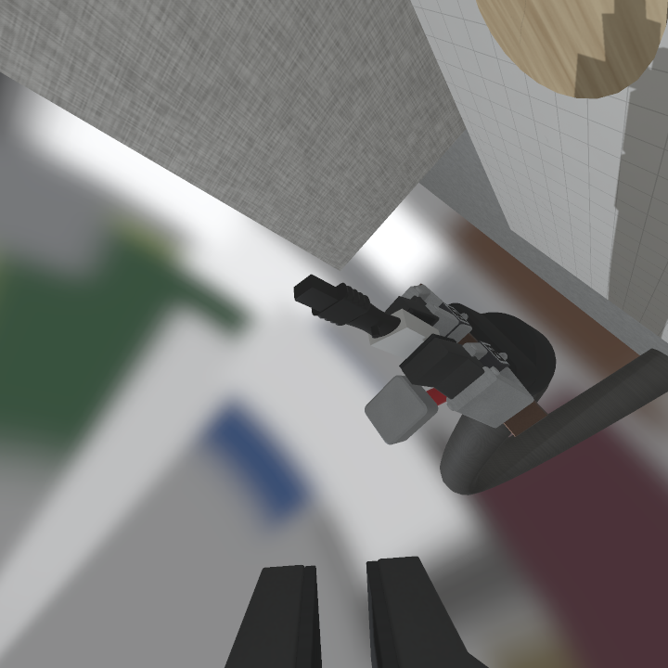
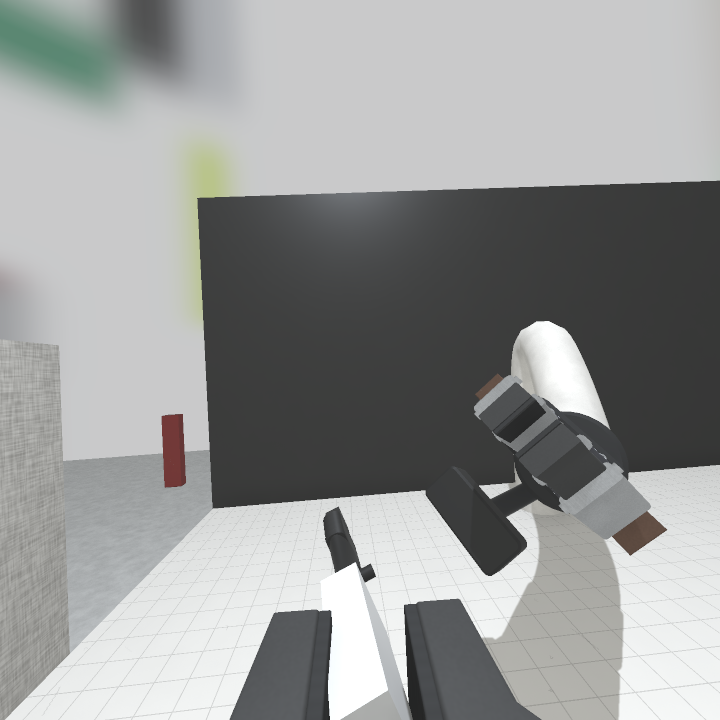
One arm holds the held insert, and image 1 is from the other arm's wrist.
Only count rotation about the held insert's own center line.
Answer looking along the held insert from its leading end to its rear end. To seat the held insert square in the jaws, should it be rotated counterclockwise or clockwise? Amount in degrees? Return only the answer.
counterclockwise, 20 degrees
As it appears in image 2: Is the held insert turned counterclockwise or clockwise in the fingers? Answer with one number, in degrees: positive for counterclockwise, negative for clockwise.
20
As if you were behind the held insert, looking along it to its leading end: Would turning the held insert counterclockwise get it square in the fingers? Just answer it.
no
